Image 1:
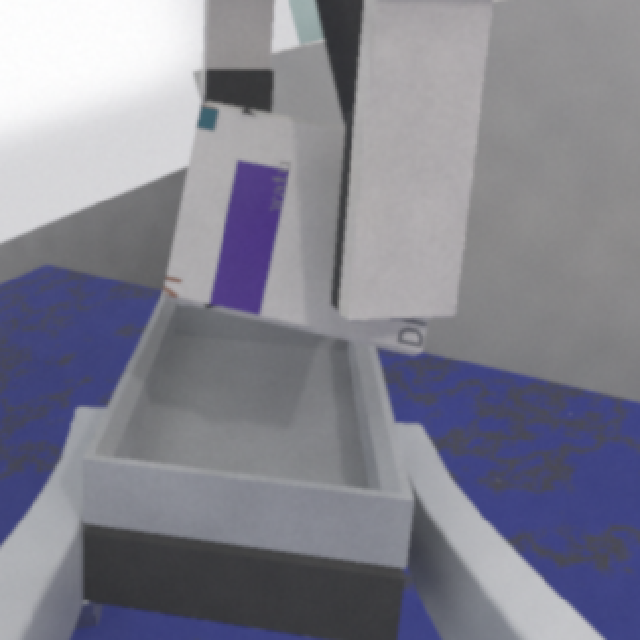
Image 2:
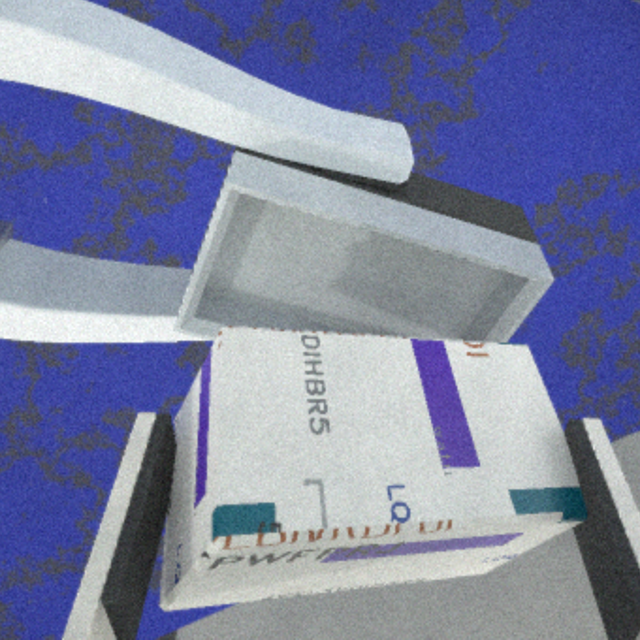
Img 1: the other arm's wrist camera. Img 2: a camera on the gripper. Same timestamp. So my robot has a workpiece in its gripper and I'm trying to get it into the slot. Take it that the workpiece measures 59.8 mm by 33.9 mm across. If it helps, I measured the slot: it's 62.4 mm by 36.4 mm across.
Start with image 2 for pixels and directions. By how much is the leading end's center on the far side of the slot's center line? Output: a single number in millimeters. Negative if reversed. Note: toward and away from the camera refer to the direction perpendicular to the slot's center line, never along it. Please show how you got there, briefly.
Image 2: leading end at [352, 378], slot at [357, 306]
Image 1: leading end at [286, 297], slot at [255, 366]
Let g be the gap along the axis, d the offset away from image 2's camera, and s the offset to the right in image 2
s ≈ -1.3 mm
In image 2 it looks 12.7 mm out along the axis: 0.76 g + 0.65 d = 12.7
In image 1 it looks 4.6 mm across the axis (right is positive): 0.93 d - 0.36 s = 4.6
Solving: g = 12.9 mm, d = 4.4 mm
Final answer: +4.4
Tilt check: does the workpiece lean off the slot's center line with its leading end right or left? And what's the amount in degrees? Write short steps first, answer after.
Leading end at [352, 378]
20 mm back along its center line: [372, 506]
If it were straight, that would be at [354, 497]
The difference has a component of 17.8 px right
At about 6.21 px/mm, that's 17.8 / 6.21 = 2.9 mm
Its rear end leans asin(2.9 / 20) = 8° that way, so its leading end points left
Final answer: 8° left
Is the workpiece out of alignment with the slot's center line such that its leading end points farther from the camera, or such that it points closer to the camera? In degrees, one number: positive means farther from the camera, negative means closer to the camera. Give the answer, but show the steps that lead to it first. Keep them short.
If it were straight, the workpiece would be seen about 56° from end-on
It's seen about 68° from end-on
Its rear end leans 68 - 56 = 12° farther from the camera, so its leading end points closer to the camera
Final answer: -12
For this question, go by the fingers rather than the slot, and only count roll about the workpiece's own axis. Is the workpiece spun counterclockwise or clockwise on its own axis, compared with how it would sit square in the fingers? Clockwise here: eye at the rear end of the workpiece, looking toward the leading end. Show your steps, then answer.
Across its leading end, its midline runs from [200, 373] to [478, 382]
Square in the fingers, that would run from [197, 401] to [497, 356]
So it's rolled about 22° clockwise
Final answer: Clockwise
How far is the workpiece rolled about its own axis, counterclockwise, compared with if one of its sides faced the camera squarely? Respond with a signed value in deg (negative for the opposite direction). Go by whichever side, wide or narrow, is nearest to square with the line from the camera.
-27
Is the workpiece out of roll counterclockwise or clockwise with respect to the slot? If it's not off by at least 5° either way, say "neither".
neither
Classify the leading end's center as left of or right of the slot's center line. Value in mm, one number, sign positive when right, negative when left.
-1.3
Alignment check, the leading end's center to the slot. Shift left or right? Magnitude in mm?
1.3 mm right
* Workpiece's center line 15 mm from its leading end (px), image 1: [304, 209]
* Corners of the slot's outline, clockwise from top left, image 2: [238, 199], [532, 286], [453, 392], [191, 325]
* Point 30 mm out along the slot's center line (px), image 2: [362, 461]
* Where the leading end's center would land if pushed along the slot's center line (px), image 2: [351, 321]
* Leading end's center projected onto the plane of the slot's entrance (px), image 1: [282, 367]
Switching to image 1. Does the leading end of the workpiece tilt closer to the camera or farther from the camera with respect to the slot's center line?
Closer
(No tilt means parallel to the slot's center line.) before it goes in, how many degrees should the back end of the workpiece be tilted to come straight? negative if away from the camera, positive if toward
+12°
